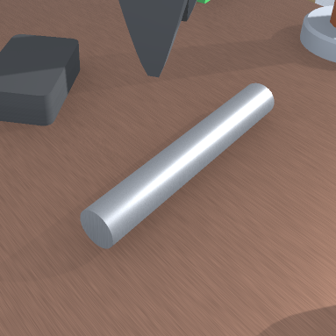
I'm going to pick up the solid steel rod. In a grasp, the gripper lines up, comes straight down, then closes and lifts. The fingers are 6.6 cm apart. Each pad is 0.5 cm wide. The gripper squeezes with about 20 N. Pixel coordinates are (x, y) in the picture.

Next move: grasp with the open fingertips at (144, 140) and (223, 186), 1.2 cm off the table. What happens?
It's held firmly, and lifts cleanly.
